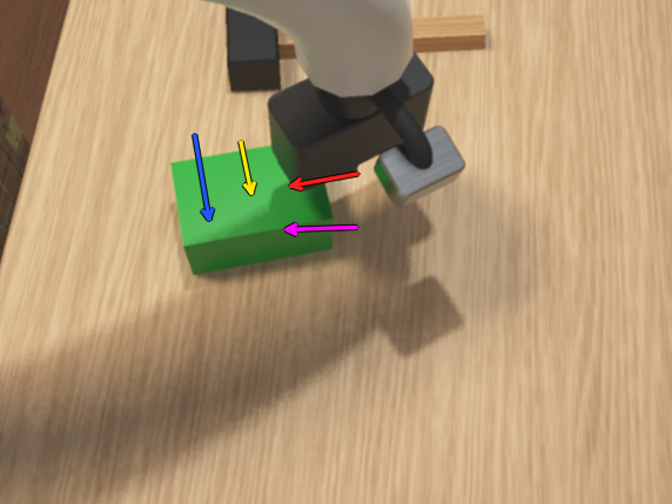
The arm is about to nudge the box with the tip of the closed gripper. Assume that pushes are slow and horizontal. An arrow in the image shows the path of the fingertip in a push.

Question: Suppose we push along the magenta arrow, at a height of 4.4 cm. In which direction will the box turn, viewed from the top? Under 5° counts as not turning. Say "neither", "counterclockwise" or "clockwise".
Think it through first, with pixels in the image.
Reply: The push goes from [356, 227] to [286, 229].
In the image, it goes mostly left.
The center of mass is at [253, 207]. Projected to the push's height, it's at [252, 198].
The push's line passes below the center of mass.
Pushing left, below the center of mass, turns it clockwise.
Answer: clockwise
